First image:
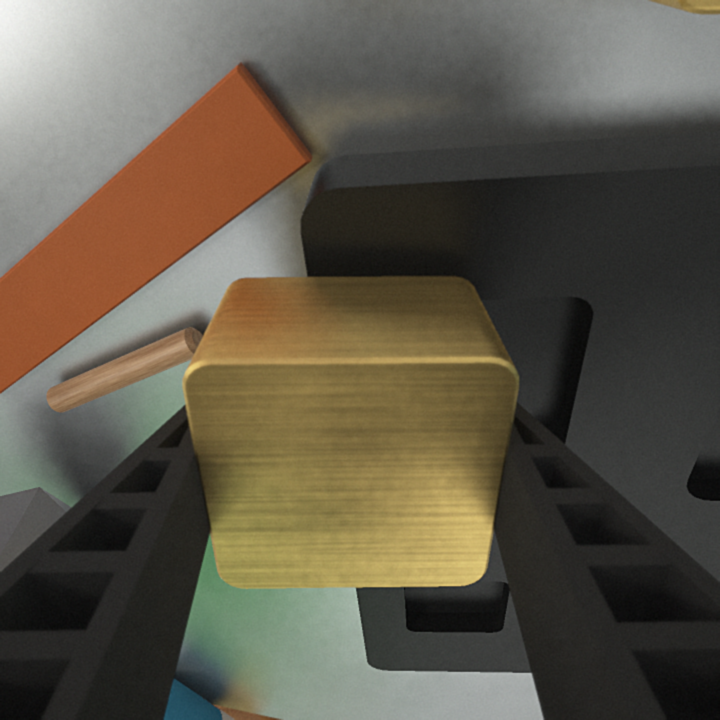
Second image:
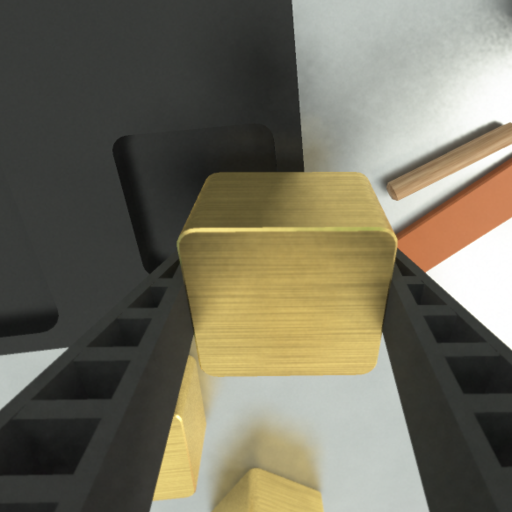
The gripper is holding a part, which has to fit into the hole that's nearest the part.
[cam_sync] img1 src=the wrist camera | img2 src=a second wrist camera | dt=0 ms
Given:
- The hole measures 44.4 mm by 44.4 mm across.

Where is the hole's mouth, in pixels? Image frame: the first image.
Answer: (468, 391)
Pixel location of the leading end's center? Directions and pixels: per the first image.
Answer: (351, 384)
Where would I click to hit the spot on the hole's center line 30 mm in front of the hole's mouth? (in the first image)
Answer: (487, 510)
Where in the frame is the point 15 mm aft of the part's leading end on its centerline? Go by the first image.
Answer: (351, 433)
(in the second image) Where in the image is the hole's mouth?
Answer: (205, 205)
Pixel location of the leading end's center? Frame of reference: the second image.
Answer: (287, 241)
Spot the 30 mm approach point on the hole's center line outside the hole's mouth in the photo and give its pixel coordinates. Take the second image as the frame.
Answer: (185, 250)
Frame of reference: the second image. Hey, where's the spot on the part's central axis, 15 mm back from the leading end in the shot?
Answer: (288, 274)
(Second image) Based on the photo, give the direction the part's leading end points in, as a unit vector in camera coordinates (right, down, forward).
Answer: [-0.02, -0.50, 0.87]
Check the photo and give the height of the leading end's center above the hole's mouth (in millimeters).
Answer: 8.9
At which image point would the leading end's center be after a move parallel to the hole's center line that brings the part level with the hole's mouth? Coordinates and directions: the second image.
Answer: (285, 229)
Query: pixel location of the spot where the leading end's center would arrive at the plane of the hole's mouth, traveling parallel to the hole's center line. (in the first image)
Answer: (354, 355)
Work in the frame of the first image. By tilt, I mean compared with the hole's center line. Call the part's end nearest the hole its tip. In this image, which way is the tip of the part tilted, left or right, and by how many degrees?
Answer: Left, 4.3 degrees
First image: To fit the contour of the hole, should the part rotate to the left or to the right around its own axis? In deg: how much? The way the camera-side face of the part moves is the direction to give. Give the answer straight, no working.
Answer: 4.4° left
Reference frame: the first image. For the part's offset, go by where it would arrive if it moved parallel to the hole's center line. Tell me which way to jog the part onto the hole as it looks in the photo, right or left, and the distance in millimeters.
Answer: Right, 22.9 millimeters
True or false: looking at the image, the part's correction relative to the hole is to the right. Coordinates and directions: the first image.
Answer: True
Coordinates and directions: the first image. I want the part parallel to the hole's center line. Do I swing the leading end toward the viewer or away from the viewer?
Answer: toward
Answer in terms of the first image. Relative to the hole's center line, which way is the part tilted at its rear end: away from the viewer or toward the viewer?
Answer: toward
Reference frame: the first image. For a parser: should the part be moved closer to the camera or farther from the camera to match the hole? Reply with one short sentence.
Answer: It should be moved farther from the camera.
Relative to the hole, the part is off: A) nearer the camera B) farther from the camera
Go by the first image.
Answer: A
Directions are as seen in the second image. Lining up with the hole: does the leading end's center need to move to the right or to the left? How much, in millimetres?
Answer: 24.9 mm left
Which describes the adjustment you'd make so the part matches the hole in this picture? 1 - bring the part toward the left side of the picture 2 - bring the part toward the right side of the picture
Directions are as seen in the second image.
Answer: 1
